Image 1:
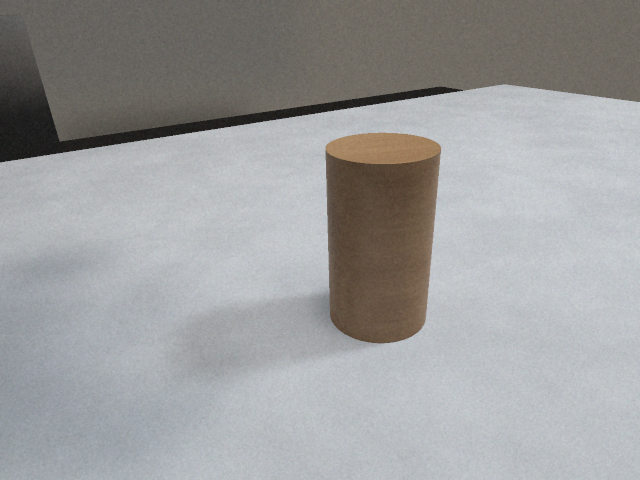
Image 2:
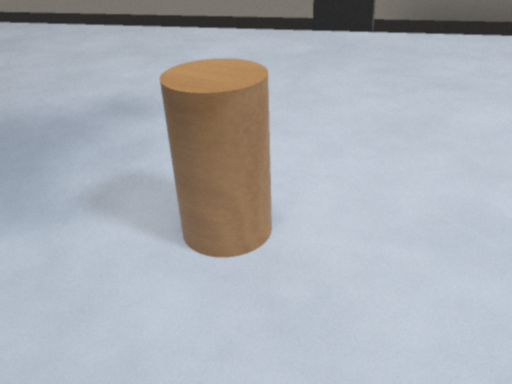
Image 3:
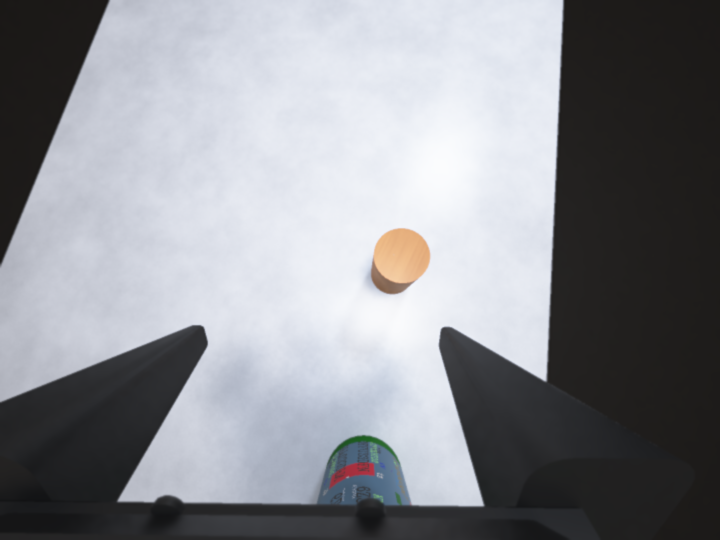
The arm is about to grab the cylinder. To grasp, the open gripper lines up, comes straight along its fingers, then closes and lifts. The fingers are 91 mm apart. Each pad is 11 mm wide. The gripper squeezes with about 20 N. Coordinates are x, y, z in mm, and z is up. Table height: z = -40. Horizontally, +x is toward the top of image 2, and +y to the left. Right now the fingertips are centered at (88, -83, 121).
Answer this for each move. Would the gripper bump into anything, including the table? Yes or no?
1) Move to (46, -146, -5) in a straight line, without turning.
No
